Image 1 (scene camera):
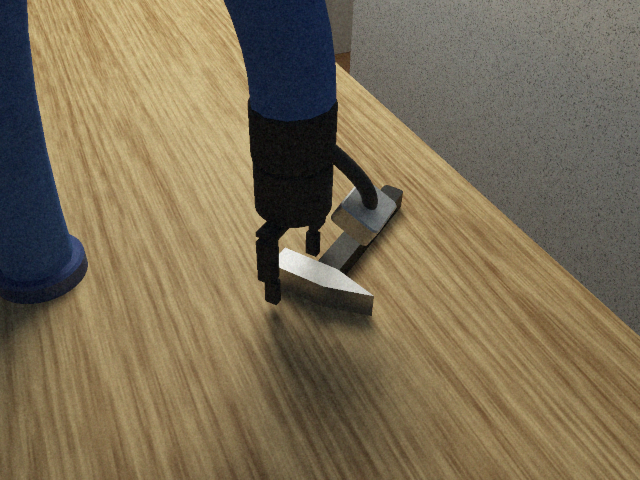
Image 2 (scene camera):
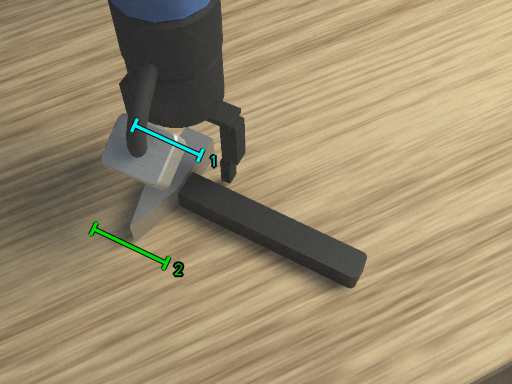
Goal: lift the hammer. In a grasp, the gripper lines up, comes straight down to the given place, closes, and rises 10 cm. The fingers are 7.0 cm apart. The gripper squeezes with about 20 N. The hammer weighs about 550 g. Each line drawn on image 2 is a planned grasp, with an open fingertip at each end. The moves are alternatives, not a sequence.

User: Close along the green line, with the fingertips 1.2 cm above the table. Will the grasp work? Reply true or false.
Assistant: false

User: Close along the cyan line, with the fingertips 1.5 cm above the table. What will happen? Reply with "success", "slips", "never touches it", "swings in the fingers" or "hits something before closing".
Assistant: hits something before closing

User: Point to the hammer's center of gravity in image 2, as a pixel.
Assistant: (183, 181)
